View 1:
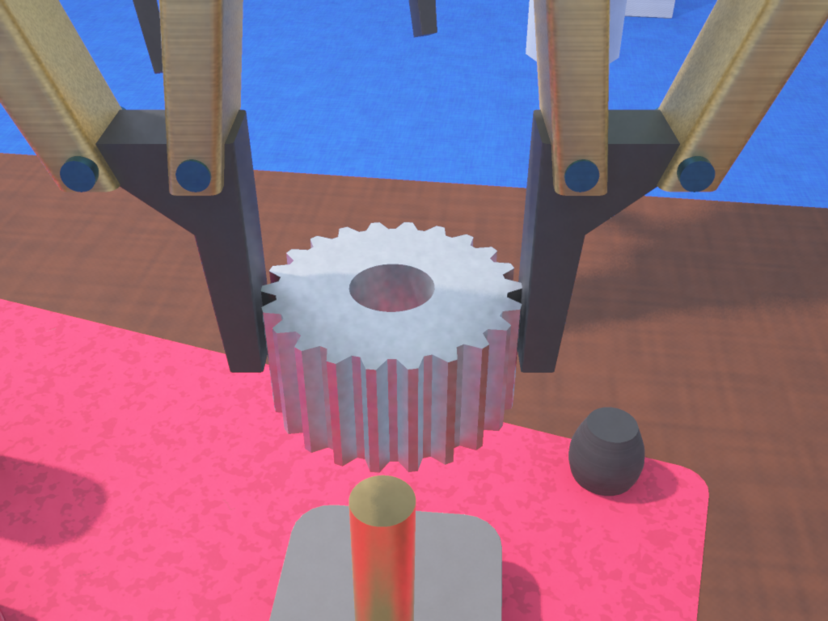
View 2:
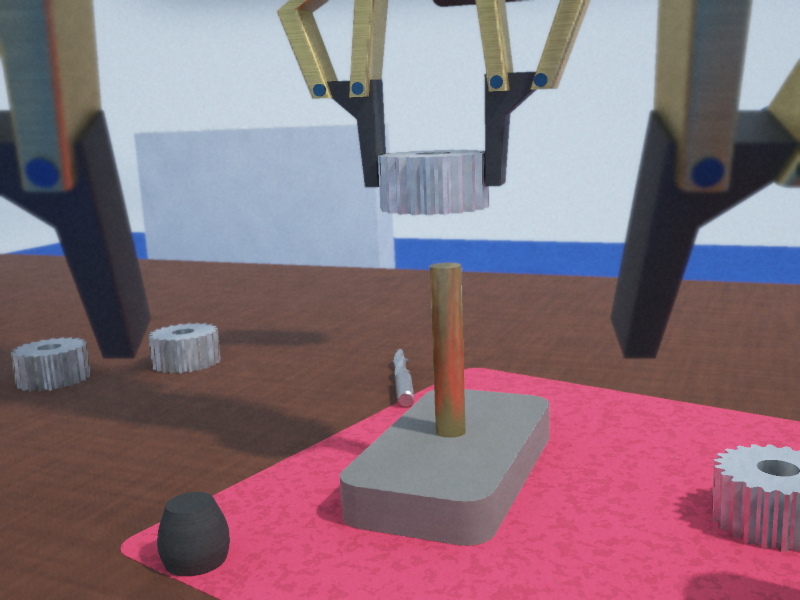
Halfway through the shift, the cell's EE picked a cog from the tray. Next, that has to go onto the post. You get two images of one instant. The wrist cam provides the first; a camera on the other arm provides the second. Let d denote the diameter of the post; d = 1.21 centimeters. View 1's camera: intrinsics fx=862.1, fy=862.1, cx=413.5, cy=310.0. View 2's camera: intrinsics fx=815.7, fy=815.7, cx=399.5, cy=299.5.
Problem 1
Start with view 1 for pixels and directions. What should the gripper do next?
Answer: Move the cog 2 mm left and 5 mm towards the camera. Then guide it straight on.
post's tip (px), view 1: (382,500)
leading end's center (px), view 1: (393,385)
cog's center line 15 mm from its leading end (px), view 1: (392,313)
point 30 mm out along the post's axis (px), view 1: (380,373)
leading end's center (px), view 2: (434,207)
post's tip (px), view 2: (445,265)
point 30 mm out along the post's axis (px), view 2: (442,187)
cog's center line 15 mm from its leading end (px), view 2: (433,167)
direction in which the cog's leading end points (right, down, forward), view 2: [0.04, 0.97, 0.24]
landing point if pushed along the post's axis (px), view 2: (436,268)
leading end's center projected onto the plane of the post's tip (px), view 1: (394,478)
